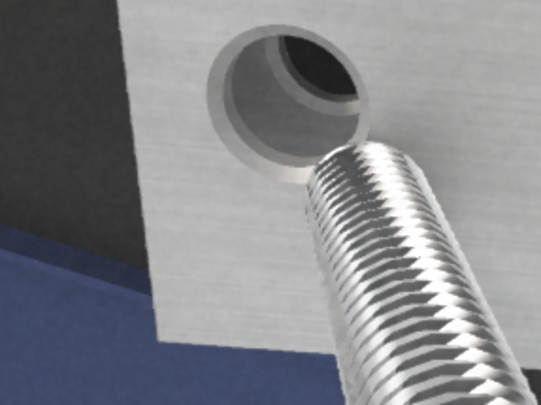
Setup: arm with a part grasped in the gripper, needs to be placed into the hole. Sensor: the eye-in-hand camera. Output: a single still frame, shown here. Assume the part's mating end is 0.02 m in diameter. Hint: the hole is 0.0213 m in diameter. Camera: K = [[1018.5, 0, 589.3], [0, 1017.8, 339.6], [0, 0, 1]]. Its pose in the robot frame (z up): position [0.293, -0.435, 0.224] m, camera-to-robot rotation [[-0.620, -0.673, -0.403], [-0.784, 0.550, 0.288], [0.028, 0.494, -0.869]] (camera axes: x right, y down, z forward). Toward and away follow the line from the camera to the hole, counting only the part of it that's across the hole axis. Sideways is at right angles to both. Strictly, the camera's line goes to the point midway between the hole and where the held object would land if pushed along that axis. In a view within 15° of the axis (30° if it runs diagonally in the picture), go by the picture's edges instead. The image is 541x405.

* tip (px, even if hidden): (365, 197)
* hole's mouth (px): (288, 107)
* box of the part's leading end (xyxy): [308, 143, 421, 248]
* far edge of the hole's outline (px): (259, 160)
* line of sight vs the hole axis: 22°
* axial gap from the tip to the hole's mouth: 2.7 mm
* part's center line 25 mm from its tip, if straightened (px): (336, 263)
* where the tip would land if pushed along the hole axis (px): (368, 191)
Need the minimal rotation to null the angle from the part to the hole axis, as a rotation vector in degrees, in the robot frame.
[-12, 11, 0]
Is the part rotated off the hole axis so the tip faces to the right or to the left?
left
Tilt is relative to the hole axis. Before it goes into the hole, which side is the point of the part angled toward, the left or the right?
It's angled toward the left.
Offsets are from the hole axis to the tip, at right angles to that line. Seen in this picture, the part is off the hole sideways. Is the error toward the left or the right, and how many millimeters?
Toward the right, 17.0 mm
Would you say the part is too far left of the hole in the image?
No
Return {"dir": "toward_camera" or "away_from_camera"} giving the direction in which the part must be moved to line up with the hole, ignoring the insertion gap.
{"dir": "toward_camera"}
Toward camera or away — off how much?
5.4 mm away from the camera.
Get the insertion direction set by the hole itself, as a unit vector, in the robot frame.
[0.00, 0.00, -1.00]
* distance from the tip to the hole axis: 17.8 mm
